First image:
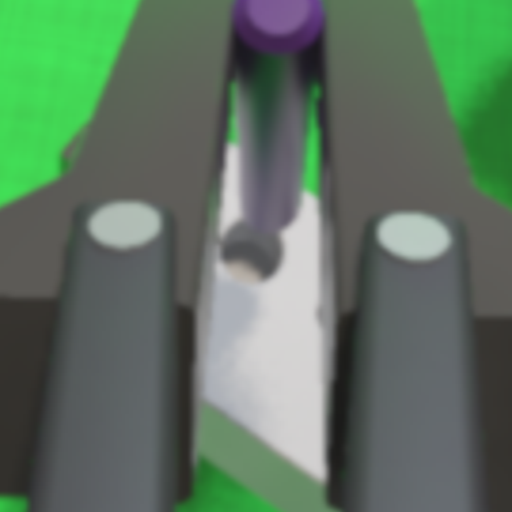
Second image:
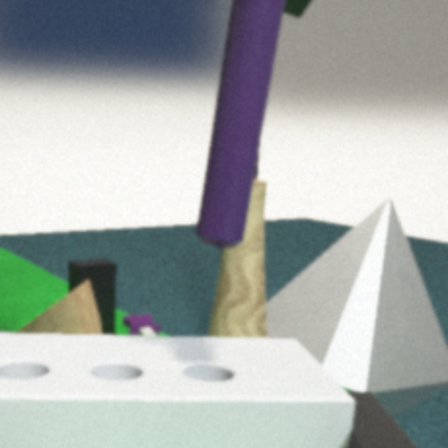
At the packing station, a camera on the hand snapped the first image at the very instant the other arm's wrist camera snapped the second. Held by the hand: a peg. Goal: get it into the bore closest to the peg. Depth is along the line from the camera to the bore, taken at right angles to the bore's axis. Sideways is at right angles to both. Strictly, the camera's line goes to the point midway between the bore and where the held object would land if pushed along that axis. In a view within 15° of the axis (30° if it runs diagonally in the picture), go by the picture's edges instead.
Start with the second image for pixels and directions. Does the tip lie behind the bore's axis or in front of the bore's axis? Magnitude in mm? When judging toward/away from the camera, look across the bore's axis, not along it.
0 mm
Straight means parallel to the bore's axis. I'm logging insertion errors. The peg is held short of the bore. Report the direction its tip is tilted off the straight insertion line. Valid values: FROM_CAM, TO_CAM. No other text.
TO_CAM
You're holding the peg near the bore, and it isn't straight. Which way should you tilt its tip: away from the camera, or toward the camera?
away
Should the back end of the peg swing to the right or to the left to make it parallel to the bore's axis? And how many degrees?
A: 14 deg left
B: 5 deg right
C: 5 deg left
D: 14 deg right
C
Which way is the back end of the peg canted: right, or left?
It's canted right.
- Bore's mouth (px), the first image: [252, 250]
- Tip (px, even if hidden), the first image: [270, 203]
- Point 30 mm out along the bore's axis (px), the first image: [275, 191]
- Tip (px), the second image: [217, 245]
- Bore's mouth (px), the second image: [208, 371]
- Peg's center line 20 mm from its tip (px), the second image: [236, 131]
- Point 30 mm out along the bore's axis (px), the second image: [219, 212]
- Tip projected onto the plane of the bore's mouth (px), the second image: [208, 371]
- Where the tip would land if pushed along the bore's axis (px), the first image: [252, 249]
